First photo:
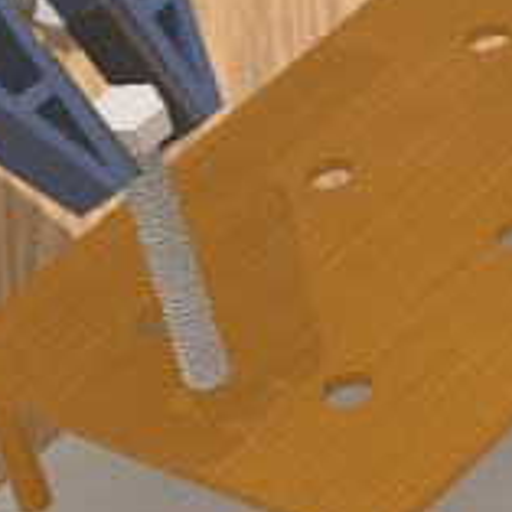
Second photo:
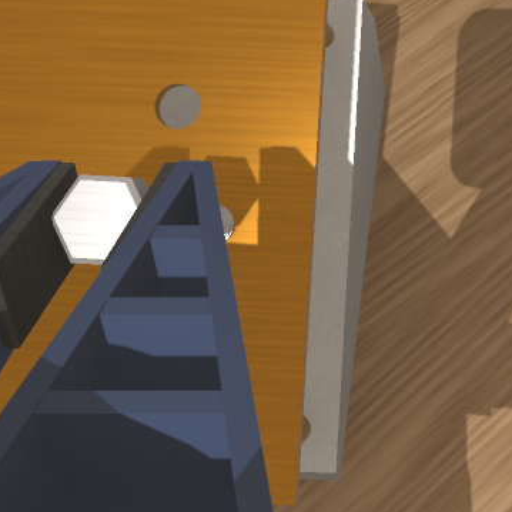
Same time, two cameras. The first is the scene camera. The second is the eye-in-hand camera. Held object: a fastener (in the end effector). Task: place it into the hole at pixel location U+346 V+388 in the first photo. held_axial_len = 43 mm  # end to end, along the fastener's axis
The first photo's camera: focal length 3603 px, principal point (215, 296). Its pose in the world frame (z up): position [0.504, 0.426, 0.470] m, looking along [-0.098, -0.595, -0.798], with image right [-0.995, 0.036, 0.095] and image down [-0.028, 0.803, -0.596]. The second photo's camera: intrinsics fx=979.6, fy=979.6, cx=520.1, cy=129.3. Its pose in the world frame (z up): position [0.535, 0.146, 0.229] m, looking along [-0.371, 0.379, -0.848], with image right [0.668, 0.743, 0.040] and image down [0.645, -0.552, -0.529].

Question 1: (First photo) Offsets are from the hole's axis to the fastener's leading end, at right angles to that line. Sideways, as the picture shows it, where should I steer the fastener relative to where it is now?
Further right
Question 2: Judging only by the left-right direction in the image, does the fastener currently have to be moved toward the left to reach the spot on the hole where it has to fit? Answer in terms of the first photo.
No
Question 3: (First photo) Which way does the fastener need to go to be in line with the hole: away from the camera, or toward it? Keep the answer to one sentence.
It needs to go toward the camera.
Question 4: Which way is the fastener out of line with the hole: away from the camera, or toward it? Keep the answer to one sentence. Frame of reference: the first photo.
It is out of line away from the camera.
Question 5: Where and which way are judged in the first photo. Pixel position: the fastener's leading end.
(207, 377)
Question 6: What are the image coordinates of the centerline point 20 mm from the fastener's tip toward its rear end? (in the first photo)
(169, 253)
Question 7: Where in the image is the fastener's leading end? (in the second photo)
(214, 223)
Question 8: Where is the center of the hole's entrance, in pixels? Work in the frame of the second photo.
(177, 106)
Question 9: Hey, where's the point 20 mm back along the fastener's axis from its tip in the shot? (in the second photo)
(170, 222)
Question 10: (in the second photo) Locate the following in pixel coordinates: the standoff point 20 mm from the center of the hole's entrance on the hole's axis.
(128, 86)
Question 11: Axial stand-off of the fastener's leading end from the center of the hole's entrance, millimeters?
1.2 mm
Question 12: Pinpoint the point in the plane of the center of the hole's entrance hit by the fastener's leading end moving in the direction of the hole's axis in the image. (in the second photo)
(217, 224)
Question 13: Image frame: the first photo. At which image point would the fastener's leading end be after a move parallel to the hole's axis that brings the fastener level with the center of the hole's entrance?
(210, 384)
